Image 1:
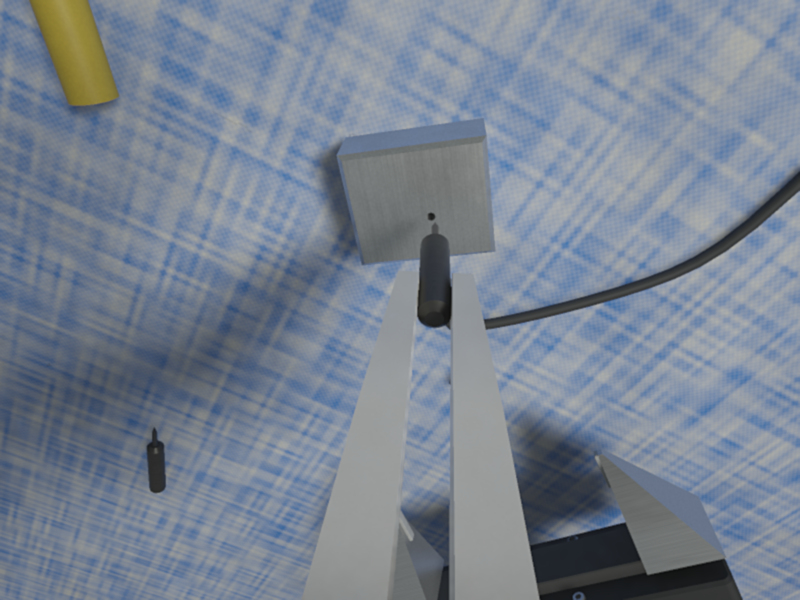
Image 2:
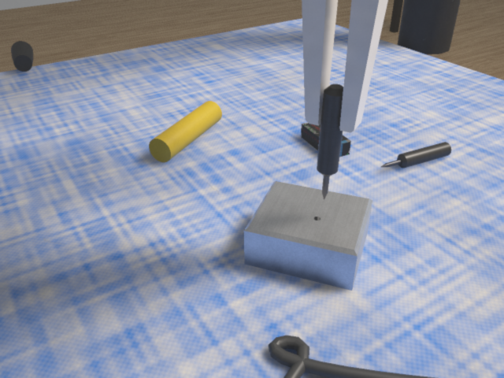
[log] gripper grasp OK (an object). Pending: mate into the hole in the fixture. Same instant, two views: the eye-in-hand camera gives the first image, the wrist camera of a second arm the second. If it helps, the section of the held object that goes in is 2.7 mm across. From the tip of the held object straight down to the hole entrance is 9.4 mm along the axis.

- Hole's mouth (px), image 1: (431, 216)
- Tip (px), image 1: (435, 222)
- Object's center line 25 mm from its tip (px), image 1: (434, 262)
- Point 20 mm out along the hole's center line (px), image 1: (429, 244)
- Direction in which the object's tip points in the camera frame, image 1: [0.06, -0.58, 0.81]
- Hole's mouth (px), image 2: (317, 218)
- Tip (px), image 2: (324, 199)
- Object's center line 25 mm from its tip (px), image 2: (329, 149)
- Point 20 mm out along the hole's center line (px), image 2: (320, 180)
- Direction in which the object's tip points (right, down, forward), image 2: [0.00, 0.82, 0.58]
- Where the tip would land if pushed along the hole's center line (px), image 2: (322, 216)
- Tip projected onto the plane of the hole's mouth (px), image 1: (435, 210)

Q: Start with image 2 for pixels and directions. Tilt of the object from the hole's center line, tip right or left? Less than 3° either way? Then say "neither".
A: neither

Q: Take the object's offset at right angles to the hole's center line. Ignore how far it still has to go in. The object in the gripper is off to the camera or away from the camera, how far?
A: Away from the camera, 1.8 mm.

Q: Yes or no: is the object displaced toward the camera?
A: No

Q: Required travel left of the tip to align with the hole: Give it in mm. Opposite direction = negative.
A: 2.3

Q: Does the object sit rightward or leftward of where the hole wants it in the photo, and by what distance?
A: Rightward, 2.3 mm

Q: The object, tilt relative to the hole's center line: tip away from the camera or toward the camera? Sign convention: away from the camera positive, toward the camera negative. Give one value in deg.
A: 2

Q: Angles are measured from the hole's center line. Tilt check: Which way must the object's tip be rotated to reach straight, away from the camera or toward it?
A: The tip must be rotated 2° toward the camera.
